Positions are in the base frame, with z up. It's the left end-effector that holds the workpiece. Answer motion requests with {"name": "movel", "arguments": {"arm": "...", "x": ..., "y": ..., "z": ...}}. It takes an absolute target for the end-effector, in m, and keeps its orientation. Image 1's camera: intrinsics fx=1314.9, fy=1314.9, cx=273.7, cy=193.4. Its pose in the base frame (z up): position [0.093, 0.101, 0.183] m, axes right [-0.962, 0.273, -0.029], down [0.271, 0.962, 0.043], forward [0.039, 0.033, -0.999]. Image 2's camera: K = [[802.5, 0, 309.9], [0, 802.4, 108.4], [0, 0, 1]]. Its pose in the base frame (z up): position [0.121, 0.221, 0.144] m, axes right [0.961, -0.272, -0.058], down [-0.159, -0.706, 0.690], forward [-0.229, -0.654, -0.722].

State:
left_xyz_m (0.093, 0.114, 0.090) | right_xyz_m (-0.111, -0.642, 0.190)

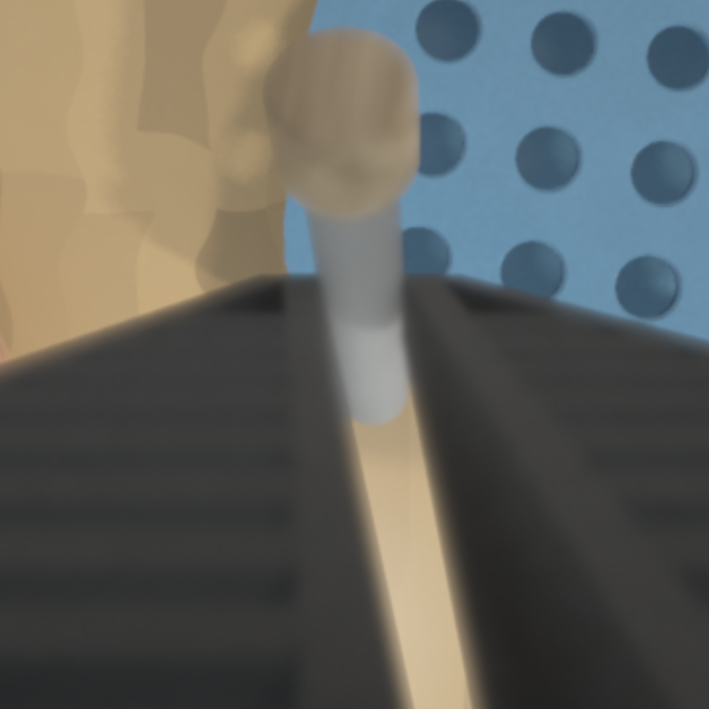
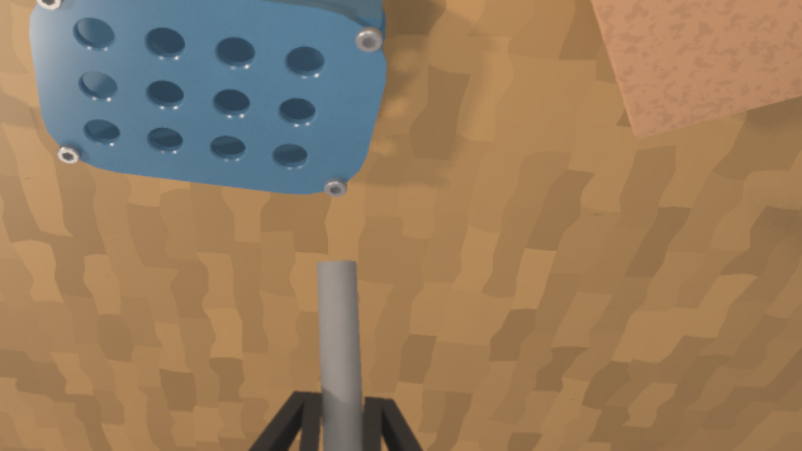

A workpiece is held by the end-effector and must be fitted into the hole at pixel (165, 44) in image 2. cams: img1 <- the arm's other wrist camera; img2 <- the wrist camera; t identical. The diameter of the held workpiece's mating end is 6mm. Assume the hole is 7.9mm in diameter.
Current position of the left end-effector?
(0.093, 0.114, 0.090)
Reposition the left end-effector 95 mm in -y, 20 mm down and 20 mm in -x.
{"name": "movel", "arguments": {"arm": "left", "x": 0.073, "y": 0.019, "z": 0.070}}
